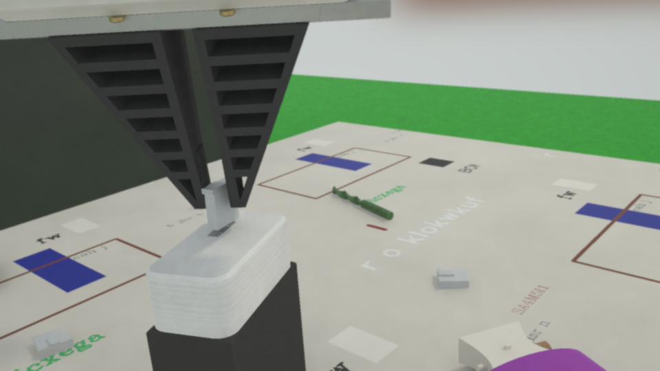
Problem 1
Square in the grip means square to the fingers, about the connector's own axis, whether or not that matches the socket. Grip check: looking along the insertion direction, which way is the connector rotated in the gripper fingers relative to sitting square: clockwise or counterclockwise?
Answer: Clockwise
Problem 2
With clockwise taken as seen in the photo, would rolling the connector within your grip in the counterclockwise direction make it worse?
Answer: No
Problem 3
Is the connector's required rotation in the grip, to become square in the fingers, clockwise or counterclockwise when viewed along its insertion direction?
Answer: Counterclockwise
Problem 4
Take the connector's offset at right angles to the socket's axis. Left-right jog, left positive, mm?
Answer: 1.2 mm
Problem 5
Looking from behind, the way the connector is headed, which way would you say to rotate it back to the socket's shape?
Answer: Counterclockwise.
